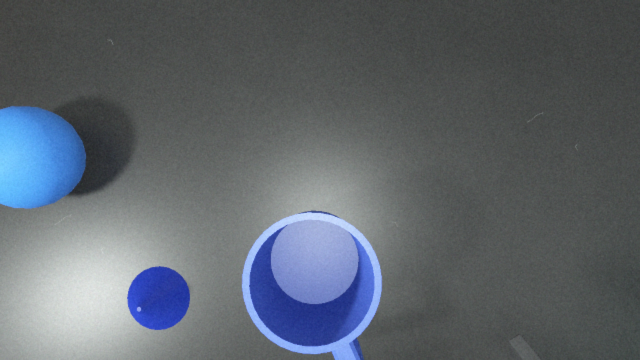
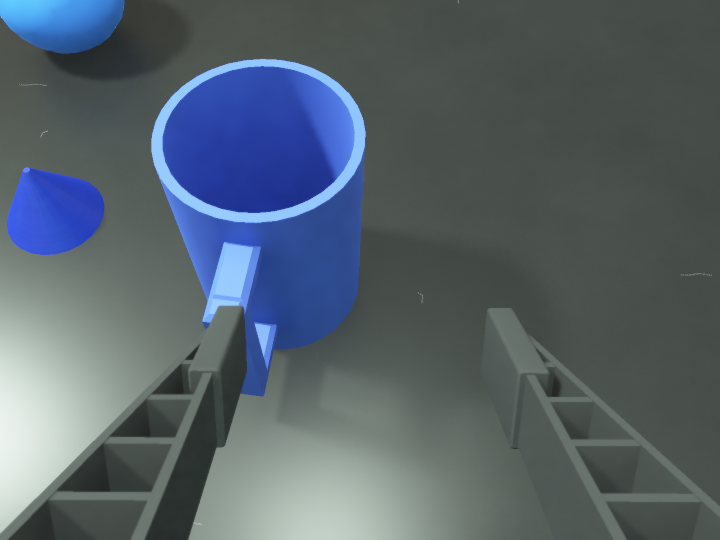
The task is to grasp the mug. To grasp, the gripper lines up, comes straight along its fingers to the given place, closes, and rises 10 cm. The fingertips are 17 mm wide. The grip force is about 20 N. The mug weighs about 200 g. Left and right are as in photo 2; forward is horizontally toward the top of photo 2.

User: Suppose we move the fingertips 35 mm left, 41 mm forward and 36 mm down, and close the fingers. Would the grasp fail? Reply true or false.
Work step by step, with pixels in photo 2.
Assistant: Open fingertips: (166, 270) and (351, 272)
Their height above the table: 66 mm
Way in: clear.
The fingers overlap it by 33 mm from their tips.
Width at the pads: 23 mm
Once gripped, the pads press on it head-on.
Weight: about 200 g
Center of mass: (271, 240)
The pads can hold that.
Answer: false

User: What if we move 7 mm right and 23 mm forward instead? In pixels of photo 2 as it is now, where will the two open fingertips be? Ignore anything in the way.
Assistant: (279, 264) and (501, 266)

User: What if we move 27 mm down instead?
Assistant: (257, 376) and (467, 378)

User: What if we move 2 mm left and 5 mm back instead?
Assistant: (235, 358) and (477, 360)
